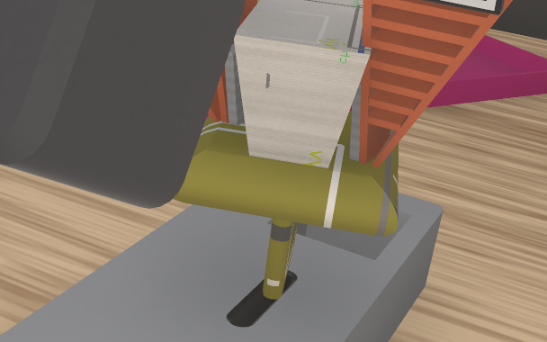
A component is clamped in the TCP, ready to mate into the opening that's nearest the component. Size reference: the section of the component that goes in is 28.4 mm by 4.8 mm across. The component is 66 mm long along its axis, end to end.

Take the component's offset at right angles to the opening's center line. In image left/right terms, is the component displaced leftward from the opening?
No
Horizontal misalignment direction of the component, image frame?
right
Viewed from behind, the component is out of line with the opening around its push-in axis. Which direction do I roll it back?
Clockwise
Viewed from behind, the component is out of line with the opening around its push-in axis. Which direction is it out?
Counterclockwise
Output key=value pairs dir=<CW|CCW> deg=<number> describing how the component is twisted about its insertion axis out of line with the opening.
dir=CCW deg=18
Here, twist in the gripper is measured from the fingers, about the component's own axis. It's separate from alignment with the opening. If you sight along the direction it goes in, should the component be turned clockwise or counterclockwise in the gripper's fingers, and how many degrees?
Clockwise, 18 degrees
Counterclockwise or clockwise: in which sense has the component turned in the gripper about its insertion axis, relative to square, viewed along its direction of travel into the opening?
Counterclockwise
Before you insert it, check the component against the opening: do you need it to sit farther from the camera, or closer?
Closer
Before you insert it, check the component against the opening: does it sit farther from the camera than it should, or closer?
Farther
